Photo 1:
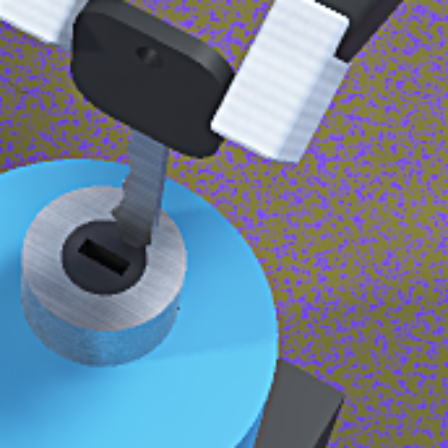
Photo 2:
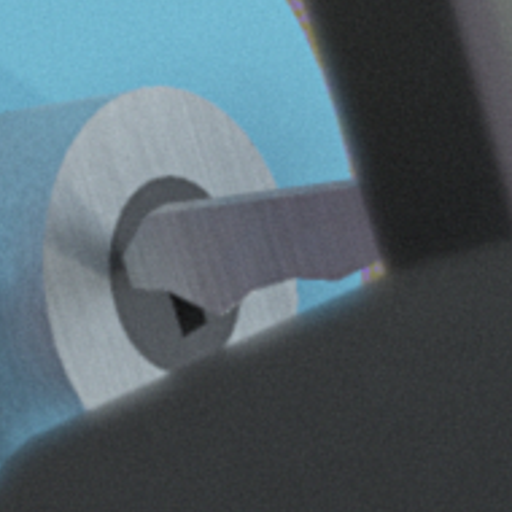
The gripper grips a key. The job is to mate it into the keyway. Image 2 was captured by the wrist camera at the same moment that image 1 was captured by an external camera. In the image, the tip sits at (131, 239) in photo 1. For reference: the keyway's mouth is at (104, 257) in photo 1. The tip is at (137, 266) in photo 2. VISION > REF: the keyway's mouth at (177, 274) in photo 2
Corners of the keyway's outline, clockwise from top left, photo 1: (86, 238), (131, 262), (121, 276), (77, 251)
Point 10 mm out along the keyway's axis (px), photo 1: (107, 225)
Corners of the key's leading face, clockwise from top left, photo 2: (123, 256), (142, 245), (152, 276), (133, 288)
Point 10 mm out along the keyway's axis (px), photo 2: (293, 260)
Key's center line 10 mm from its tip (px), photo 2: (255, 252)
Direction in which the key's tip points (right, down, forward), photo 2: [-0.80, 0.14, 0.59]
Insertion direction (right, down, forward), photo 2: [-0.80, 0.14, 0.59]
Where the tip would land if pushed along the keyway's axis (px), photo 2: (126, 268)
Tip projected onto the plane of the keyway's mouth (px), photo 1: (131, 242)
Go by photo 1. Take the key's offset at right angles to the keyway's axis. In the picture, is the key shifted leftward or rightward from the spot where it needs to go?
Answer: It's shifted rightward.
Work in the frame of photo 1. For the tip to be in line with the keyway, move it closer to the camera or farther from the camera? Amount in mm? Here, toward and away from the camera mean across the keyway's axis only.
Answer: 3.2 mm closer
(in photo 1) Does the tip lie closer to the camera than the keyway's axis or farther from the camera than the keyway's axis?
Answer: Farther
